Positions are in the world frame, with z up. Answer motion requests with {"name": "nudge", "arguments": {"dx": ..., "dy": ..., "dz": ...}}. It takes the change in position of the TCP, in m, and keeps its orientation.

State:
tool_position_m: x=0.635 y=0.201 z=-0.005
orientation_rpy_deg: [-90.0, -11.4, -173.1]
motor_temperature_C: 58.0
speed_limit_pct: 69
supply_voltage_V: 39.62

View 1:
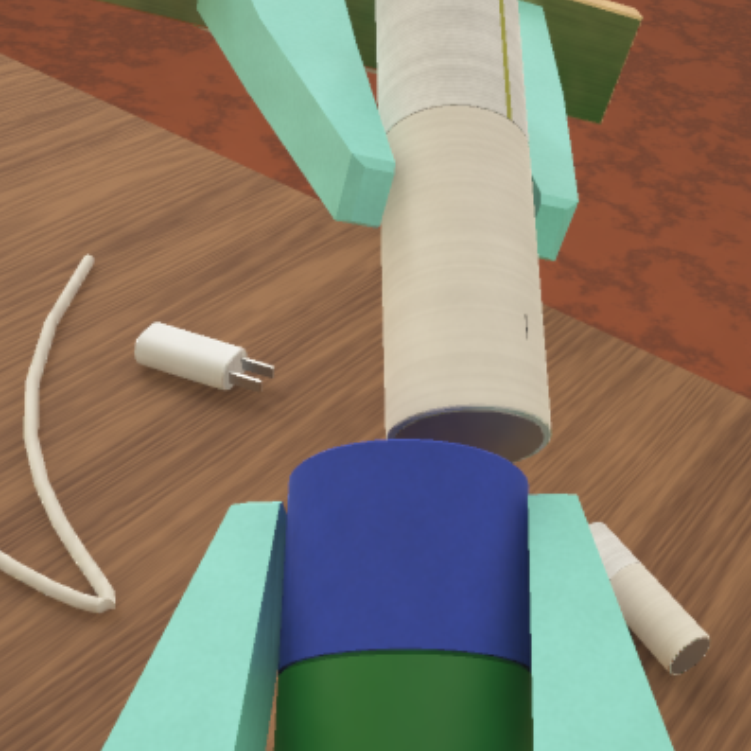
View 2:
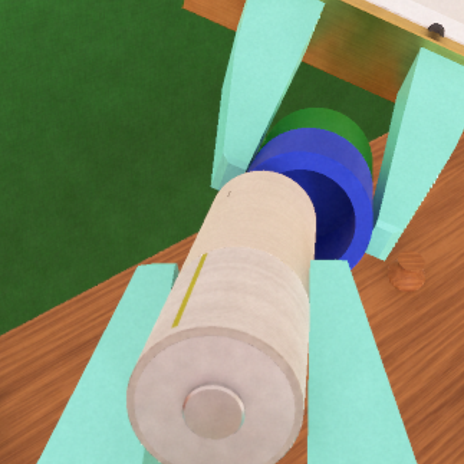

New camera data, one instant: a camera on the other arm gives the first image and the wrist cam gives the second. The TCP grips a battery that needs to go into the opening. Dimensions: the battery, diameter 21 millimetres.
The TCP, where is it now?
x=0.635 y=0.201 z=-0.005
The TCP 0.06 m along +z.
{"name": "nudge", "arguments": {"dx": 0.000, "dy": 0.000, "dz": 0.060}}
